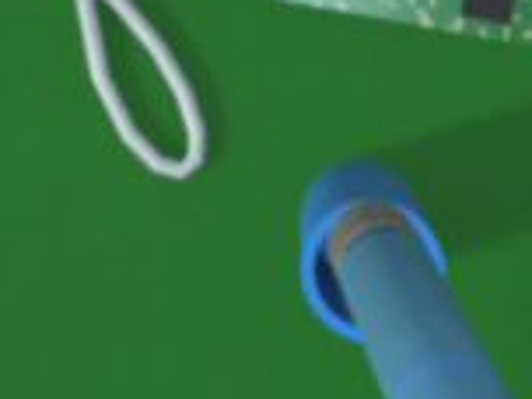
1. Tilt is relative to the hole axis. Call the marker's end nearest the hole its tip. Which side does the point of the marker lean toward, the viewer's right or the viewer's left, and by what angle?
The viewer's left, 6°

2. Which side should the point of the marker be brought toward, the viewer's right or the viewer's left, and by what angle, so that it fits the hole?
The viewer's right, 6°

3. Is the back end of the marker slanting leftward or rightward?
It slants rightward.

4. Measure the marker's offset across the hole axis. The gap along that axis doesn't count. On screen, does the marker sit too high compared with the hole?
Yes

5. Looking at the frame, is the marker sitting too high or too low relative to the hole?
Too high

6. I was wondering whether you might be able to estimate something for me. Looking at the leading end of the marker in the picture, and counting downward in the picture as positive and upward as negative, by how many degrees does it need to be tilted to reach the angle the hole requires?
+9°

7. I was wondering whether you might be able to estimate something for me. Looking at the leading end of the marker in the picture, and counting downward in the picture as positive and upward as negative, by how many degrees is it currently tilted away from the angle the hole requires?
-9°

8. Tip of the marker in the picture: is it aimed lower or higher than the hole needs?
higher
